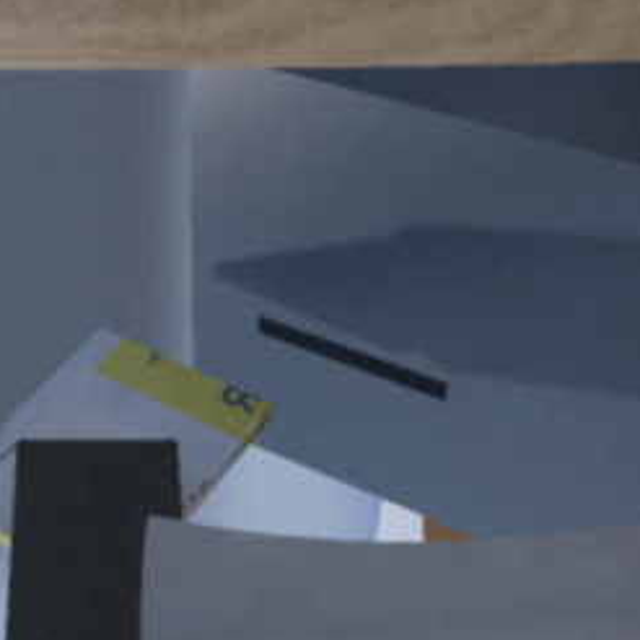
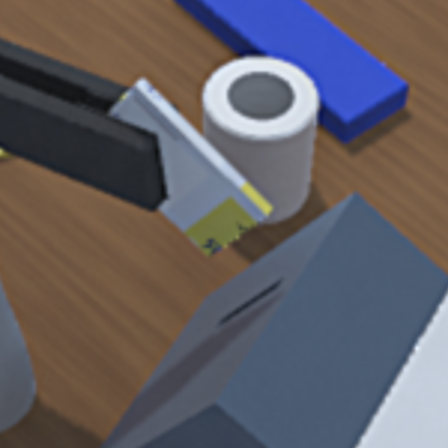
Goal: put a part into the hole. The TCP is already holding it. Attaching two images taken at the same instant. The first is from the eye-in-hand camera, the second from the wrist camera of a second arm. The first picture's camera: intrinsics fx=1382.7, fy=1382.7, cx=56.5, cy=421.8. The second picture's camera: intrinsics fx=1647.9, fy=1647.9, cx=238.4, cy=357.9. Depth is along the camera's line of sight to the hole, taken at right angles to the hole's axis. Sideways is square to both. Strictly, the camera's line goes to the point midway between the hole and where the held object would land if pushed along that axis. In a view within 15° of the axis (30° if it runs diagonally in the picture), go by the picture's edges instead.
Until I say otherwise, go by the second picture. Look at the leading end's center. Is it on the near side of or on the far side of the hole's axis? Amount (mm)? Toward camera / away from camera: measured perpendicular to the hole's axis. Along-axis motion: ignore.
12.3 mm to the near side
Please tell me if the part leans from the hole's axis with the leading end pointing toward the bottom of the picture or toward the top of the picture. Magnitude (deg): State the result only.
3° down
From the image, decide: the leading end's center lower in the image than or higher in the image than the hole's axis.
Higher
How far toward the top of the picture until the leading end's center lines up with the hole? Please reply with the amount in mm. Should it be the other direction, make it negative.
-8.9
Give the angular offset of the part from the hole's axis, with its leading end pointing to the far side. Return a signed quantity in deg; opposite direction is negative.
-2
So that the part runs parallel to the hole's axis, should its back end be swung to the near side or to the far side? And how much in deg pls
2° to the near side
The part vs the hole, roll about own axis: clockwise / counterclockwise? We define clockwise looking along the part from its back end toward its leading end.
Clockwise
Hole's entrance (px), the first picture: (349, 356)
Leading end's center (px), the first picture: (184, 370)
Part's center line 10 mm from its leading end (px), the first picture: (137, 422)
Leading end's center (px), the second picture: (240, 233)
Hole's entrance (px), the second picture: (247, 304)
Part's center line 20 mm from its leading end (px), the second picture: (161, 155)
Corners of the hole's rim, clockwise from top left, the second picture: (221, 319), (283, 277), (276, 288), (214, 329)
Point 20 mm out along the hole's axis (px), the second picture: (169, 235)
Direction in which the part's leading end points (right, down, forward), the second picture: [0.71, 0.69, 0.16]
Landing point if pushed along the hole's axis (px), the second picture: (288, 276)
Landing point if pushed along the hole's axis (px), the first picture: (237, 318)
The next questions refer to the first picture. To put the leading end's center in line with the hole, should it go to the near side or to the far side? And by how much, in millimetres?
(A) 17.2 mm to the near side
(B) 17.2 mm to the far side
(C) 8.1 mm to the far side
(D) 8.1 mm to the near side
D
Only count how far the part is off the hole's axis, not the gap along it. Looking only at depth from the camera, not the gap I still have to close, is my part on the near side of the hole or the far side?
It's on the far side.
